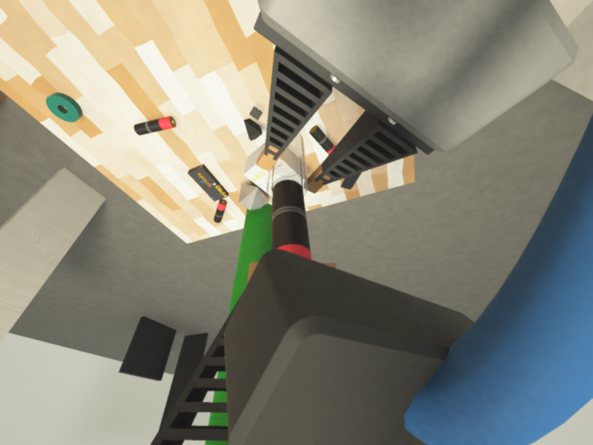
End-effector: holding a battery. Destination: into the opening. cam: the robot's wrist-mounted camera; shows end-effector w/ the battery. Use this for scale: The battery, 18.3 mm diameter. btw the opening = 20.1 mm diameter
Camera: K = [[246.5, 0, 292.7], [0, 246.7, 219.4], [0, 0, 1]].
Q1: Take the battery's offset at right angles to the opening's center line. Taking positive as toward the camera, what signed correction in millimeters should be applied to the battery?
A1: -4.7 mm

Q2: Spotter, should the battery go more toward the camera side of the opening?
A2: No

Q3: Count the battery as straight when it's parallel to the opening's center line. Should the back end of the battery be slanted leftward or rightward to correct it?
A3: It should be slanted leftward.

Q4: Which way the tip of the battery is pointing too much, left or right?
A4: It points too much to the left.

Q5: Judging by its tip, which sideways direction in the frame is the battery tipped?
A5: Left
